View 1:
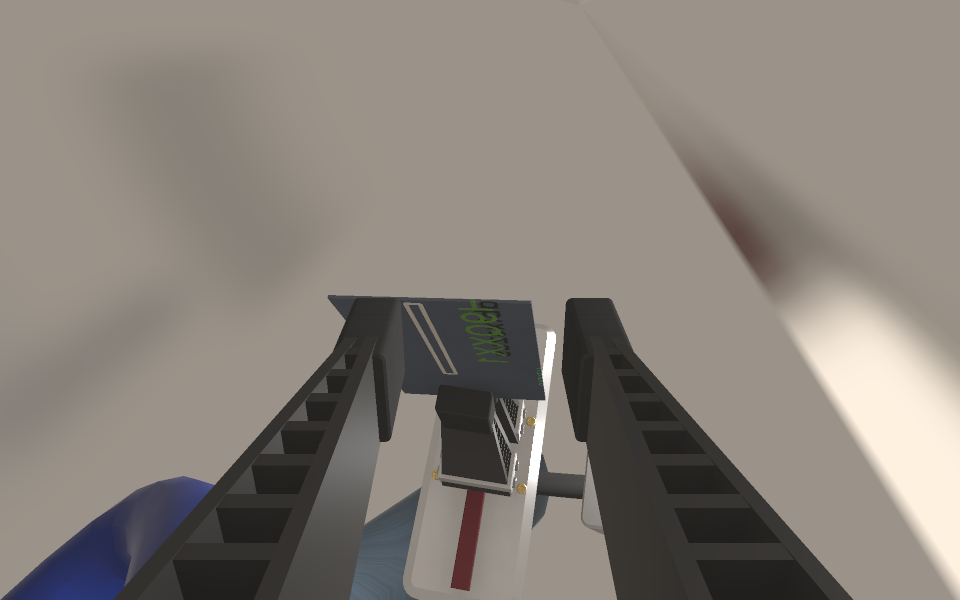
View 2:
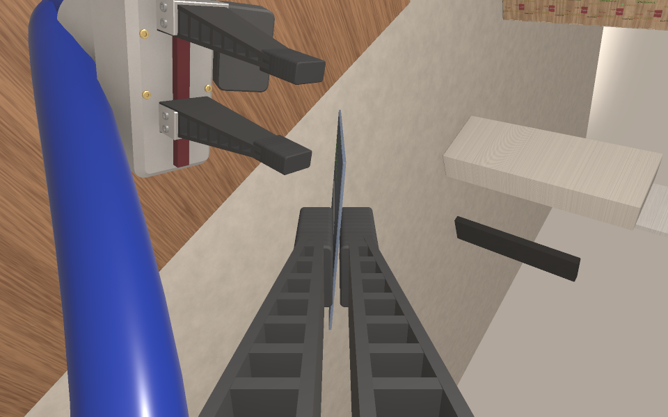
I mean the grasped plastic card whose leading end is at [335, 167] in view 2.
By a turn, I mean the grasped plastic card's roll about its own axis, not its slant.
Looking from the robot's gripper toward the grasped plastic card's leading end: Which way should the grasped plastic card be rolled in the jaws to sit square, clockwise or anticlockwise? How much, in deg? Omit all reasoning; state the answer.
4° anticlockwise

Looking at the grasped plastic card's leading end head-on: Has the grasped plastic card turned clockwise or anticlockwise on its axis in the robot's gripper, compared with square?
Anticlockwise

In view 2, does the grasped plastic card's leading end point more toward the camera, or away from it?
Away

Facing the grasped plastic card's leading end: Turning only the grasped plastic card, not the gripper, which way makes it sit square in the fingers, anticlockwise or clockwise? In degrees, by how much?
4° clockwise
